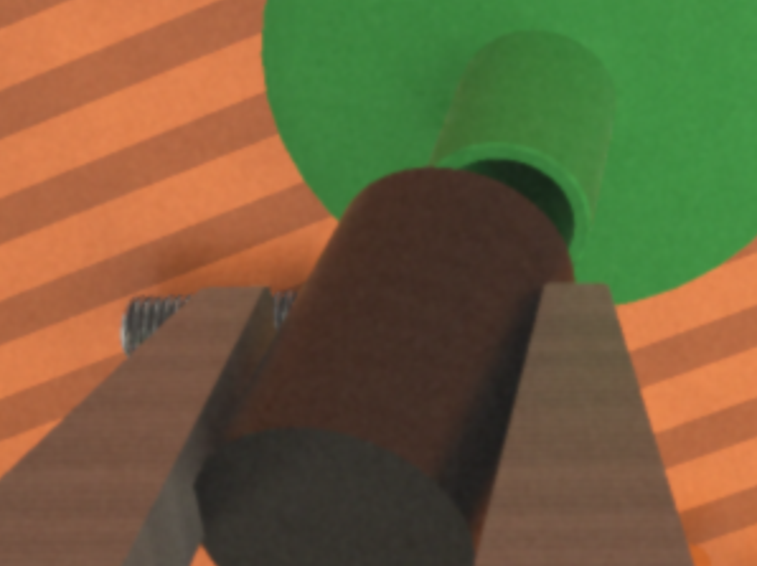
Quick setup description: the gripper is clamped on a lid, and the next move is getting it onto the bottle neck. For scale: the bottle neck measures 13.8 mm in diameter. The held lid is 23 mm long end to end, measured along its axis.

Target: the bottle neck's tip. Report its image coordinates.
(501, 221)
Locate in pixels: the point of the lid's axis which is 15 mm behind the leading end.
(382, 425)
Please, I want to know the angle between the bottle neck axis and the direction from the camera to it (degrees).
35 deg
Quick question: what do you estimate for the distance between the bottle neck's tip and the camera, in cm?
13.9 cm
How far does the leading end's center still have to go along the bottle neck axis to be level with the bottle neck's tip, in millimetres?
10.9 mm
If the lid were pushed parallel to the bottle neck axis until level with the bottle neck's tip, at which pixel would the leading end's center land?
(484, 176)
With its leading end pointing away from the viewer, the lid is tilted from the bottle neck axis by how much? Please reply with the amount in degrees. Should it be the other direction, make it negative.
-8
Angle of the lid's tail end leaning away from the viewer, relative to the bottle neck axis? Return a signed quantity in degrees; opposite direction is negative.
8
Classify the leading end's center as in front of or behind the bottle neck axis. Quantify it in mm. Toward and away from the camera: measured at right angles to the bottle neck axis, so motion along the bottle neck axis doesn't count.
In front, 3.5 mm
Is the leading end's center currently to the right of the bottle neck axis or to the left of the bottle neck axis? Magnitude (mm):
Left, 2.3 mm
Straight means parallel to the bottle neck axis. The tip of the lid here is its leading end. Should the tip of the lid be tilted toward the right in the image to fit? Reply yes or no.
no
